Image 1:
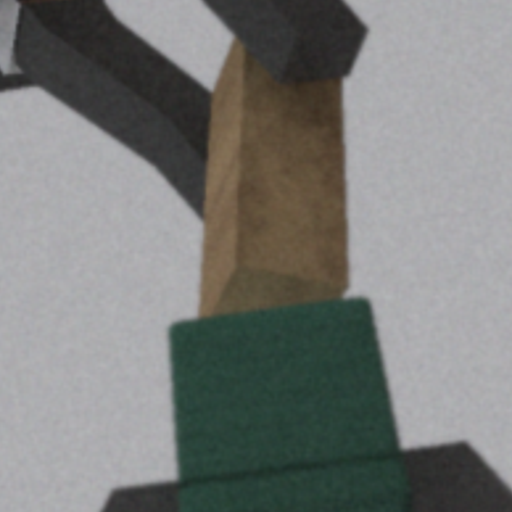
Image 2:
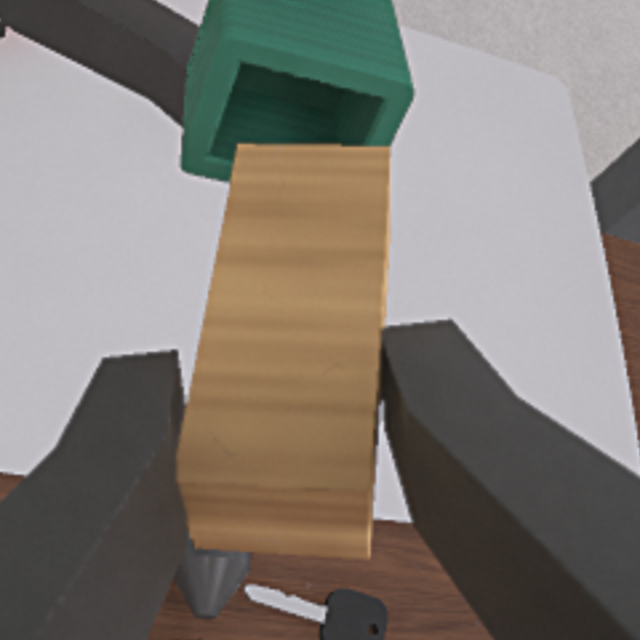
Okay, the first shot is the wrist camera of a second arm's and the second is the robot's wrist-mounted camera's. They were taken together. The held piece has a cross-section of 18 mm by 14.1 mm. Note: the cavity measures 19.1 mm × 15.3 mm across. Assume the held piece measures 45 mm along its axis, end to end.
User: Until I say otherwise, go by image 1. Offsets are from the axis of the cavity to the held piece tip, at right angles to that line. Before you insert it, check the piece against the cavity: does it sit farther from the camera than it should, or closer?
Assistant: Farther
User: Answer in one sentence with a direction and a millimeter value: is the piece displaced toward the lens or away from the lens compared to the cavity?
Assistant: It is displaced 2.3 mm away from the lens.
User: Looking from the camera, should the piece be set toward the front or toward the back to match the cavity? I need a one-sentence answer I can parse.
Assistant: It should be set toward the front.
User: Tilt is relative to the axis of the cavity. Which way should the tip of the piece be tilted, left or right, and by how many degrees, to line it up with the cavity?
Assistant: Right, 8 degrees
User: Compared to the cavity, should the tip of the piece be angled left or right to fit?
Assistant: Right.
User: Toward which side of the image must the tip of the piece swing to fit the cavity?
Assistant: Right
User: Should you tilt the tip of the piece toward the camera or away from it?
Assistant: toward
